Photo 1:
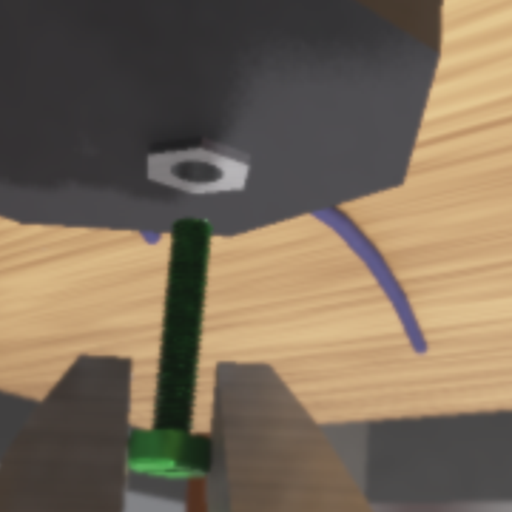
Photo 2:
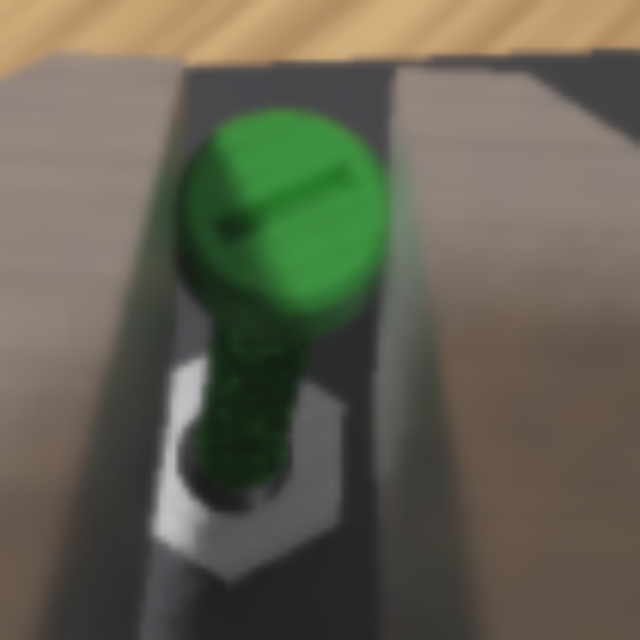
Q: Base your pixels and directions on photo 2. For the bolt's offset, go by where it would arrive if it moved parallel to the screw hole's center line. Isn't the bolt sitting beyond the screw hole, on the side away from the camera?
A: No
